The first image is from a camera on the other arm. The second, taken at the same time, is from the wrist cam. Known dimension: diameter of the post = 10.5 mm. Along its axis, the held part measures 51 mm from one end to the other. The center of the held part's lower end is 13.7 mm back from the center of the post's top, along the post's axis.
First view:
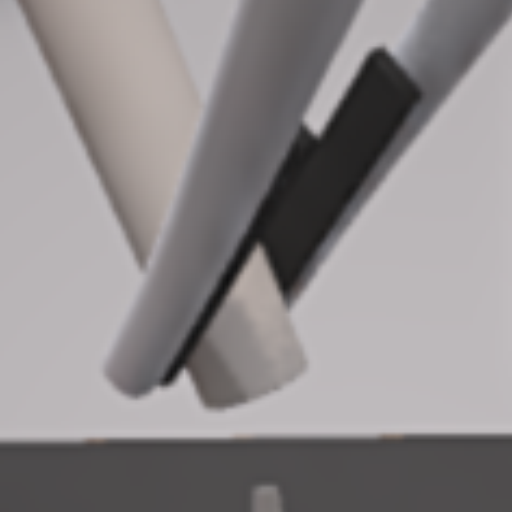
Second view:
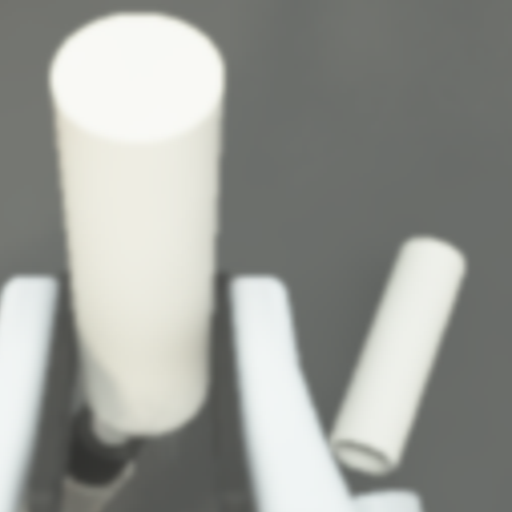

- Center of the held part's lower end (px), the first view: [256, 386]
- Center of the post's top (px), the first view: [264, 489]
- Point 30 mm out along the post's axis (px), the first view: [241, 249]
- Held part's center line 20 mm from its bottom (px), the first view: [188, 230]
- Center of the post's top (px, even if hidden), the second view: [128, 404]
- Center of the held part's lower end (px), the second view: [145, 380]
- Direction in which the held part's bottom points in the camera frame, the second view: [0.00, 0.55, 0.83]
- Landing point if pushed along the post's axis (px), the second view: [118, 416]
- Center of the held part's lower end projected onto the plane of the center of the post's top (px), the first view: [266, 492]
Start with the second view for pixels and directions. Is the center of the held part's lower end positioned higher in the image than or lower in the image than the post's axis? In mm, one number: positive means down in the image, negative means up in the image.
+2
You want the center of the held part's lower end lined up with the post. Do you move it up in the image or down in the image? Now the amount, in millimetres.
Up, 2 mm
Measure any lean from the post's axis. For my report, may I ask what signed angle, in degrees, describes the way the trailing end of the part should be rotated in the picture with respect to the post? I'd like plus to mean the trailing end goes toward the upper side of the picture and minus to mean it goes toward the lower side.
-11°
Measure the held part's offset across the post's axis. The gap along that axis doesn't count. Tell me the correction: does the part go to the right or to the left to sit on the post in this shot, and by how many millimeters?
To the right, 1 millimeter
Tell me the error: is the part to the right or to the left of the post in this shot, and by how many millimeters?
To the left, 1 millimeter
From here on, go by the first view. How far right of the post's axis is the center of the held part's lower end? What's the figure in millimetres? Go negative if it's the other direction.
0
